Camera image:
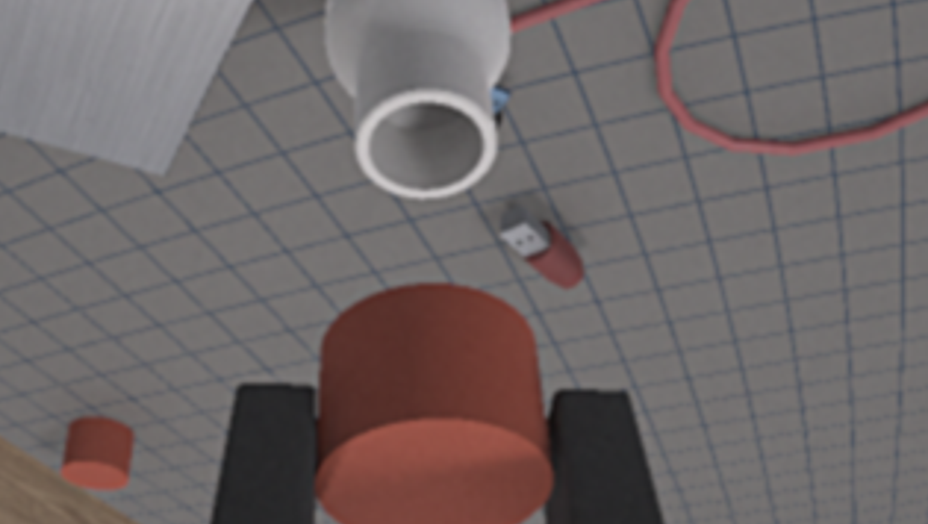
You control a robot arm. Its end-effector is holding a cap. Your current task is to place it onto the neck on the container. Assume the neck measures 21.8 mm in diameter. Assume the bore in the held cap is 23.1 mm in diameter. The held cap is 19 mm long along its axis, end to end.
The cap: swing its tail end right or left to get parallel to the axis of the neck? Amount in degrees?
0.0°
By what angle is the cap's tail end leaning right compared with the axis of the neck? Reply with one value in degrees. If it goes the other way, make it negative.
0.0
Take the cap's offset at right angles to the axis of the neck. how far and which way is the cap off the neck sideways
1.4 mm left
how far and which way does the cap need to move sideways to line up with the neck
1.4 mm right
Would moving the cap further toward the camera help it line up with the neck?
No
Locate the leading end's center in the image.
x=428, y=355
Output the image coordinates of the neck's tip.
x=426, y=147
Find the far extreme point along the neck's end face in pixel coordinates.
x=429, y=197
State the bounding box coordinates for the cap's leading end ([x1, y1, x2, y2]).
[320, 280, 536, 418]
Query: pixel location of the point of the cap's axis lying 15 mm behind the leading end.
x=432, y=457
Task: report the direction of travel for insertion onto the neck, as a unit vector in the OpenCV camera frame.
[0.02, -0.82, 0.57]
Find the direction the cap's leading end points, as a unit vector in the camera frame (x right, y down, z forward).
[0.02, -0.82, 0.57]
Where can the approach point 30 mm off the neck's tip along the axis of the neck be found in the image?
x=435, y=290
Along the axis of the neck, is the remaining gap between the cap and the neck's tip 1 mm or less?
no
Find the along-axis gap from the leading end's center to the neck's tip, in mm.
44.6 mm
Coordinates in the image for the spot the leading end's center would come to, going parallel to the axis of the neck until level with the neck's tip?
x=415, y=127
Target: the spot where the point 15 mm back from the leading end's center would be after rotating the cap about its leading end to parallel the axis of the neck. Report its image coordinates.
x=432, y=457
